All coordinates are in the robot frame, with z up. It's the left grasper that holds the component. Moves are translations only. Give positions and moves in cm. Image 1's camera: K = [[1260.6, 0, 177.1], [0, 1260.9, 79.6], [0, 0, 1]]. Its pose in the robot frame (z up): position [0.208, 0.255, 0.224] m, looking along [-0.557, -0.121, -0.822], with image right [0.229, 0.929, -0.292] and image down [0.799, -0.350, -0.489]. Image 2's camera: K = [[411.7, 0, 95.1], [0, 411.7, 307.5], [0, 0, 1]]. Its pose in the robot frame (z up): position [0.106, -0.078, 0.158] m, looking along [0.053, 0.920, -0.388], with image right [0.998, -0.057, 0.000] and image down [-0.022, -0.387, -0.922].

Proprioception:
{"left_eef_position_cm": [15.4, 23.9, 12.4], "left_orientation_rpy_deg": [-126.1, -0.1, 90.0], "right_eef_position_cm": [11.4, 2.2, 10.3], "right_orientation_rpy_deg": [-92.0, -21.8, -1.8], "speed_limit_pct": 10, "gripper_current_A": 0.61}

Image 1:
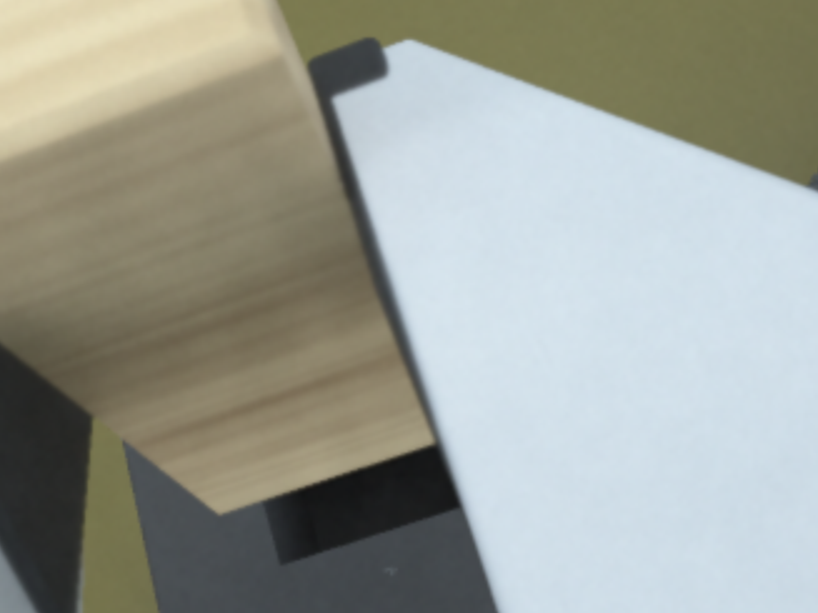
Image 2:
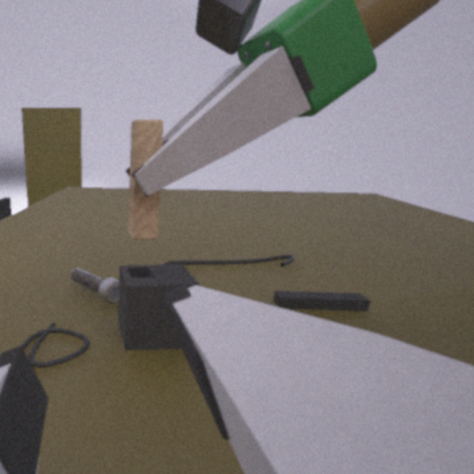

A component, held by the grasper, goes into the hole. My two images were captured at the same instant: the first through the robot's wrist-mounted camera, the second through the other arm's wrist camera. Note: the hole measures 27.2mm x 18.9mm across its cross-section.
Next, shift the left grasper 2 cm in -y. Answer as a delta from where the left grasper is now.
[0.0, -2.0, 0.0]
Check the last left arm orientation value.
[-126.1, -0.1, 90.0]
